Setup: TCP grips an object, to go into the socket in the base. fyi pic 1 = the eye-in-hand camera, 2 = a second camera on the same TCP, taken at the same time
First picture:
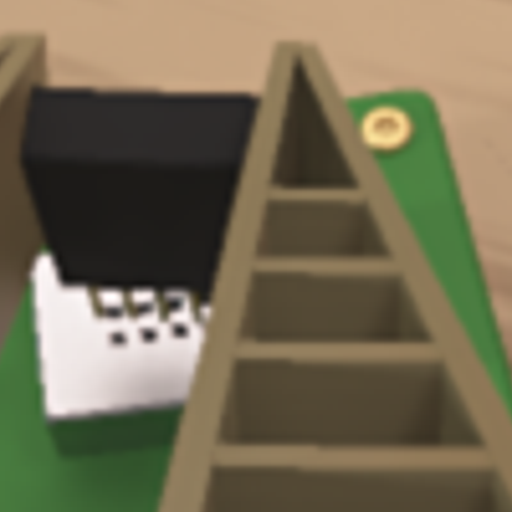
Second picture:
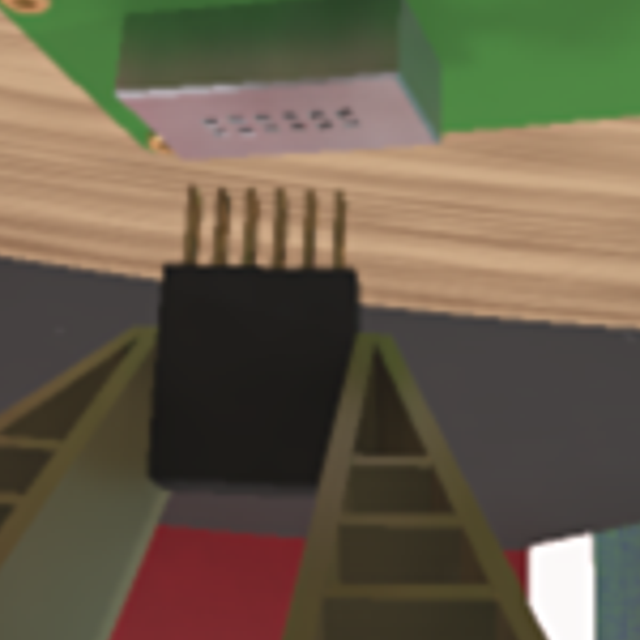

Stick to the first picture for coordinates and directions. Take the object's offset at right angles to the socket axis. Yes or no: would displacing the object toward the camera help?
No

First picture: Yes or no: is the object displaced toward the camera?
Yes

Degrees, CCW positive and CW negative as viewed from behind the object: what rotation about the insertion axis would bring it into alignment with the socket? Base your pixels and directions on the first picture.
11.9°
